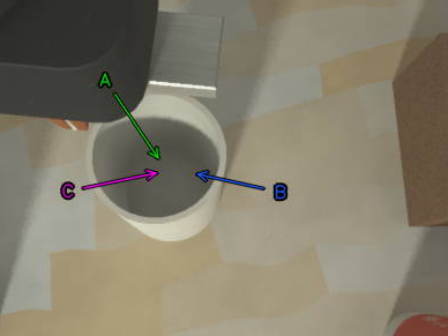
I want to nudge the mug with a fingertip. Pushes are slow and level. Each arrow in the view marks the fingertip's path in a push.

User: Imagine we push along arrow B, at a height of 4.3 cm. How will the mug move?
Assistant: It slides along with almost no turn.
